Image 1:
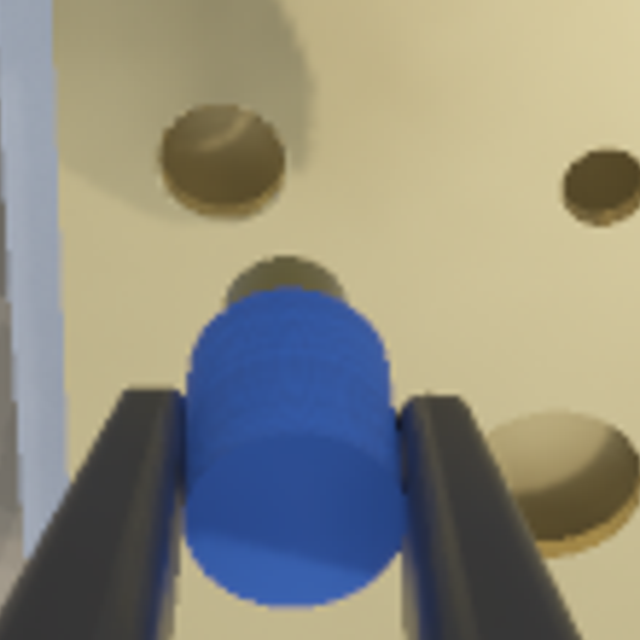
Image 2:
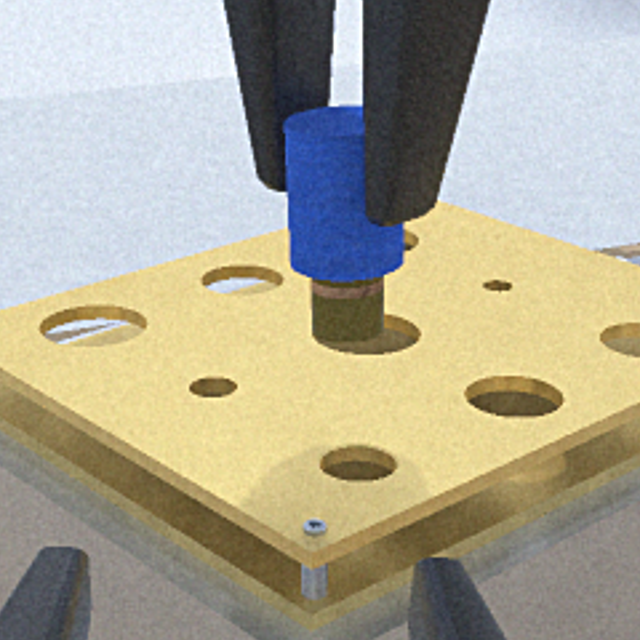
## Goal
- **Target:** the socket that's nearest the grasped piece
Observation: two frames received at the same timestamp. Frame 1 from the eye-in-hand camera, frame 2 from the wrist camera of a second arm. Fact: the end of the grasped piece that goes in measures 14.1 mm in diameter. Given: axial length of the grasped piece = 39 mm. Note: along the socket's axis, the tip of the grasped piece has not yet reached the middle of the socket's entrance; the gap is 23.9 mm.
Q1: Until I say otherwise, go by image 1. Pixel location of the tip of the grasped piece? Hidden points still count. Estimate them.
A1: [285, 307]

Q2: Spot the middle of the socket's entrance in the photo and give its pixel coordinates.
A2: [221, 165]

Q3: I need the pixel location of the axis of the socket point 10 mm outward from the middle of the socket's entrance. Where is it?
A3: [217, 207]

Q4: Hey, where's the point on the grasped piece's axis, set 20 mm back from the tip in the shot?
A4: [290, 410]

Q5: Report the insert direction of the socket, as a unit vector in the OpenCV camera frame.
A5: [0.00, -0.65, 0.76]

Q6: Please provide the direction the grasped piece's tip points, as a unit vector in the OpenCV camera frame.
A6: [-0.04, -0.63, 0.77]

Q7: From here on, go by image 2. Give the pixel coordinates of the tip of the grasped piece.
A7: [348, 330]

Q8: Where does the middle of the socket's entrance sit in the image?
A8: [358, 462]

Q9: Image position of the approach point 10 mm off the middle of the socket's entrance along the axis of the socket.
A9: [359, 416]

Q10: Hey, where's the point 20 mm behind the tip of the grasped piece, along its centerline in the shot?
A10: [346, 227]

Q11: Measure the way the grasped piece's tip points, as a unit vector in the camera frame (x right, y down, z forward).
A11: [0.04, 0.82, 0.58]

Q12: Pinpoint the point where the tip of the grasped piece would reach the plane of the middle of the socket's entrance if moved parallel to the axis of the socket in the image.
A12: [345, 441]

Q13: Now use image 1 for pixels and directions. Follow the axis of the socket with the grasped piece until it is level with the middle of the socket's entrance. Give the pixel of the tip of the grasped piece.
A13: [289, 201]

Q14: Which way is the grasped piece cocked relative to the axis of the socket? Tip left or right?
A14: left

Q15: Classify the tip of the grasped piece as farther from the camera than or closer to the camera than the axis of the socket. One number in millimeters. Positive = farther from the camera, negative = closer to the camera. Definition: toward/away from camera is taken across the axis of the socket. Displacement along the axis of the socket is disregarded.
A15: 4.1

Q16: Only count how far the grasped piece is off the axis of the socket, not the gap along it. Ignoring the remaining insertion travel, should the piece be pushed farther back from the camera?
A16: No.

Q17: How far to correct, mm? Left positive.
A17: 8.5 mm

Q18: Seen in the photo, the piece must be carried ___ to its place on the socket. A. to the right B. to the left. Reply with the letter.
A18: B

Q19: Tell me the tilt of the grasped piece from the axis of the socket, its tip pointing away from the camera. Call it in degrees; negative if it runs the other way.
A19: 1

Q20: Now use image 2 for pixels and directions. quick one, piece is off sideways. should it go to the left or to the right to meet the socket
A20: to the right

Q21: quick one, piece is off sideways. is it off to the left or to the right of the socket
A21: to the left
